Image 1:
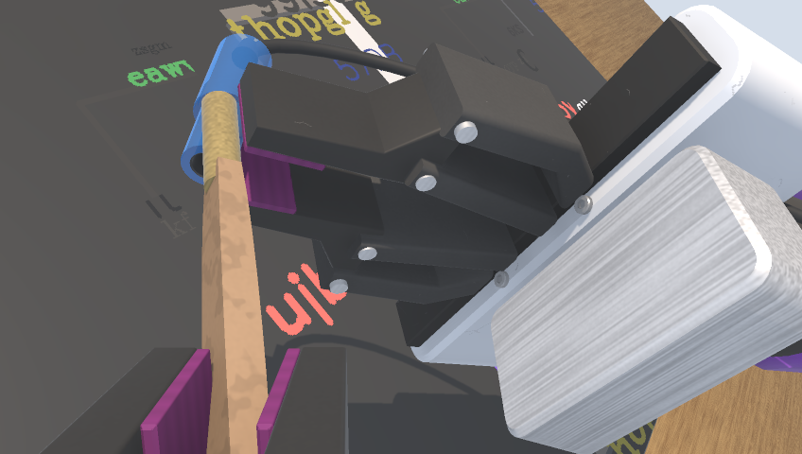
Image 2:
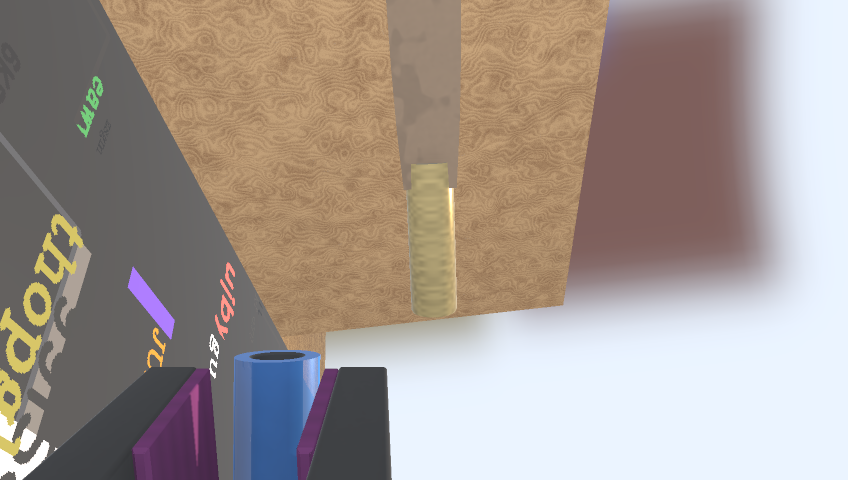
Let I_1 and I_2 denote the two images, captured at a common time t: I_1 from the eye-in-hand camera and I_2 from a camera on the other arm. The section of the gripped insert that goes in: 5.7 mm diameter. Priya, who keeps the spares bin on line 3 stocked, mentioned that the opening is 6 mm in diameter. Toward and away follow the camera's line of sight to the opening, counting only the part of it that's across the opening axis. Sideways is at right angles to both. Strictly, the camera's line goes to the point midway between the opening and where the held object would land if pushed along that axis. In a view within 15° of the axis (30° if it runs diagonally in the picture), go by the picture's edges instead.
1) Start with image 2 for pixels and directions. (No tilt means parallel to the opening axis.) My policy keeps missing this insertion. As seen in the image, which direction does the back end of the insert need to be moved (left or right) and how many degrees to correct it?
Right, 4 degrees
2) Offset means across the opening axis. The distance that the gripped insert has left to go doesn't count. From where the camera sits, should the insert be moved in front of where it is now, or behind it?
in front
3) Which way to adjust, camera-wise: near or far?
Near.
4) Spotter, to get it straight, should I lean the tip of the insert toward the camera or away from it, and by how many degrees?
Toward the camera, 15°
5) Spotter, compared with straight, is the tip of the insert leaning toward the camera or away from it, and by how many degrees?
Away from the camera, 15°
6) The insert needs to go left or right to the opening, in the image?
Left
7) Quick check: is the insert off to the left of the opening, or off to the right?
It's off to the right.
